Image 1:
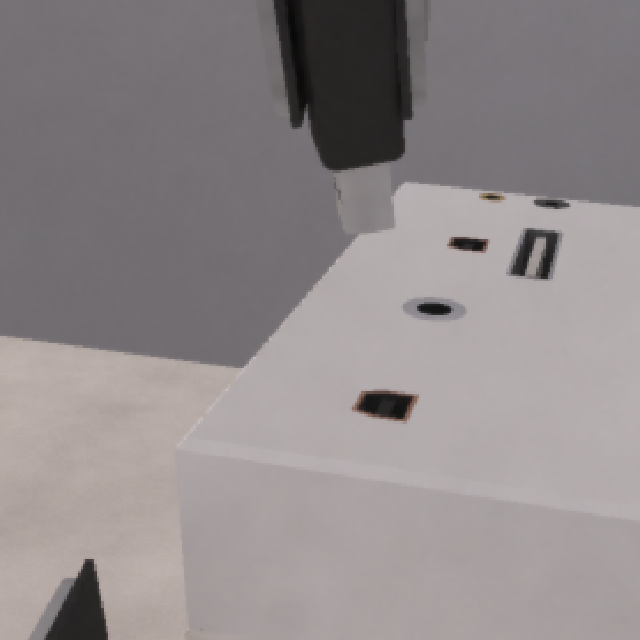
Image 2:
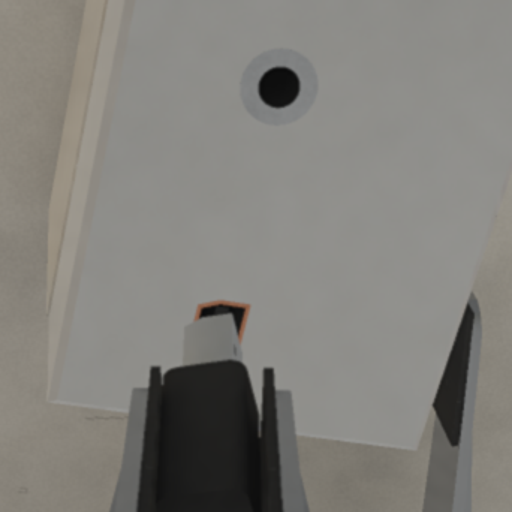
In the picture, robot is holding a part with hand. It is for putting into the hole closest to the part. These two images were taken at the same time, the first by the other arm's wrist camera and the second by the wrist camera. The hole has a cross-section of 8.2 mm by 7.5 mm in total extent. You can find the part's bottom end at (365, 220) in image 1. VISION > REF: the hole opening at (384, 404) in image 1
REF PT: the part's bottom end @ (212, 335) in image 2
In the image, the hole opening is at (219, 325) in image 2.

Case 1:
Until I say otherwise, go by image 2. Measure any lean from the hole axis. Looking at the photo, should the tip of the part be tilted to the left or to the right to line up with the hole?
To the left.

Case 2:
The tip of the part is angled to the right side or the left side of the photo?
It is angled to the right side.

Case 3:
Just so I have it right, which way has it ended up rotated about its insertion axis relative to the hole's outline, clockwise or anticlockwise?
Anticlockwise

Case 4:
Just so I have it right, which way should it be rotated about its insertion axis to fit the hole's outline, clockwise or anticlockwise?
Clockwise

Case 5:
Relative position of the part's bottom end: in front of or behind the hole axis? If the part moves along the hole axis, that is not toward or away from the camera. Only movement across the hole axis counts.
In front

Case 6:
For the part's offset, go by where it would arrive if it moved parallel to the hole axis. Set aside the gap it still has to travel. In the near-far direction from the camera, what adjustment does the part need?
Move it farther from the camera.

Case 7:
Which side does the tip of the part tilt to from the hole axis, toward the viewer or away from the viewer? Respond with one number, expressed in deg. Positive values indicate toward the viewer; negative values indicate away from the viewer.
13

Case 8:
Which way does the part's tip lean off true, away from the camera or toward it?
Toward
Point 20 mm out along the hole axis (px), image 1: (391, 279)
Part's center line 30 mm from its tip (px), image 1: (343, 14)
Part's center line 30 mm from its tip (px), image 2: (210, 496)
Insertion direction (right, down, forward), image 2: [-0.12, -0.42, 0.90]
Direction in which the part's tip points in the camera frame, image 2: [0.01, -0.65, 0.76]
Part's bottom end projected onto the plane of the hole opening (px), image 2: (195, 265)
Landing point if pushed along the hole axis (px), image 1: (360, 372)

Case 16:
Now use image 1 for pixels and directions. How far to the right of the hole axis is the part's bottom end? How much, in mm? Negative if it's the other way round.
-4.1

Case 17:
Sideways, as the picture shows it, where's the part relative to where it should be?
Too far left
